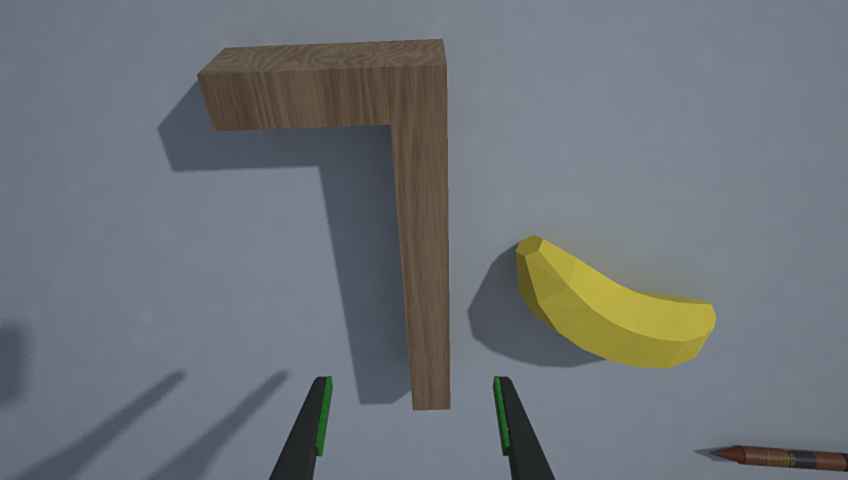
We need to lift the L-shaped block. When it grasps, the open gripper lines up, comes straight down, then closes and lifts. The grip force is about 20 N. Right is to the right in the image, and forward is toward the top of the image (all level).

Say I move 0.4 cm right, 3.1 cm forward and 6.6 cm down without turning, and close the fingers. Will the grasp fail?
No

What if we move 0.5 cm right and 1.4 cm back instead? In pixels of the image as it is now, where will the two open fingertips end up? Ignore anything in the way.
[353, 412] and [505, 412]

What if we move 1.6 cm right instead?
[391, 380] and [551, 380]

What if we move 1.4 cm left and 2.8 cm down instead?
[300, 309] and [439, 309]

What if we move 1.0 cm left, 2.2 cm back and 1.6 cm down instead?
[313, 386] and [449, 386]

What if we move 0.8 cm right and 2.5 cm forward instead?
[356, 312] and [535, 313]

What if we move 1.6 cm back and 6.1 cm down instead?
[357, 279] and [470, 279]

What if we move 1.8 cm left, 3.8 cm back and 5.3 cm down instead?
[314, 334] and [423, 335]

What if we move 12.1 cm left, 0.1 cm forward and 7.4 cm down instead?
[37, 224] and [151, 225]
